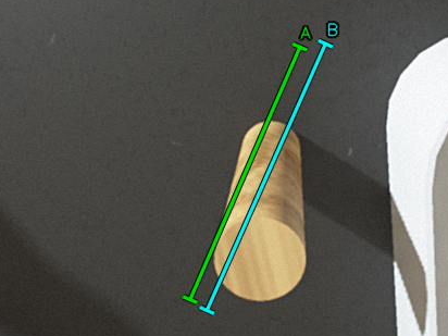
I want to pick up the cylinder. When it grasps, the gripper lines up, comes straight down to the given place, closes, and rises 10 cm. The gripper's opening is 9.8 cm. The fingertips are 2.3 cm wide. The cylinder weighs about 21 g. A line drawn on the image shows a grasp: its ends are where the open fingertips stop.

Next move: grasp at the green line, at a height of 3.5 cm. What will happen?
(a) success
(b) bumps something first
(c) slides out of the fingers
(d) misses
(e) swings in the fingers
a
